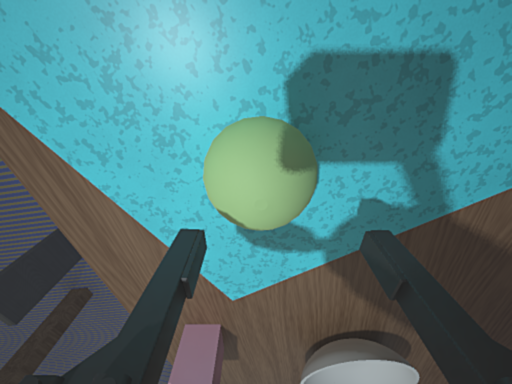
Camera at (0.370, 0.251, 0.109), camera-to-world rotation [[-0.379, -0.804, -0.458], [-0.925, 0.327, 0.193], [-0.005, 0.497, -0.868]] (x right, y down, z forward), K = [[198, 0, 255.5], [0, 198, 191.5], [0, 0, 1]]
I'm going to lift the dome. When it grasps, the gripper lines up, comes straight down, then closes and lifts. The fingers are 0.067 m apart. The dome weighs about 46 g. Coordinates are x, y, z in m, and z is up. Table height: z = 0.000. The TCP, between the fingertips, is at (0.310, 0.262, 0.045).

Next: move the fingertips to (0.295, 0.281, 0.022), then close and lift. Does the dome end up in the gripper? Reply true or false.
false

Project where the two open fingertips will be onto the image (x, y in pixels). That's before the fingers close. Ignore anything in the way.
(200, 237) and (315, 237)

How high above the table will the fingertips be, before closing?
0.022 m

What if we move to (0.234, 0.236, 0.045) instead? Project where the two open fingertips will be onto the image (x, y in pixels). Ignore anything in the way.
(310, 316) and (425, 317)

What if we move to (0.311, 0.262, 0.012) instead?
(218, 196) and (334, 197)

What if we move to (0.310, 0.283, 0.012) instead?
(187, 209) and (300, 210)

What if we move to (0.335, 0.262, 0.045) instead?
(173, 191) and (352, 193)

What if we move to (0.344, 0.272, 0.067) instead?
(97, 217) and (346, 219)

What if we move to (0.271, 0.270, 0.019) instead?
(235, 254) and (339, 255)
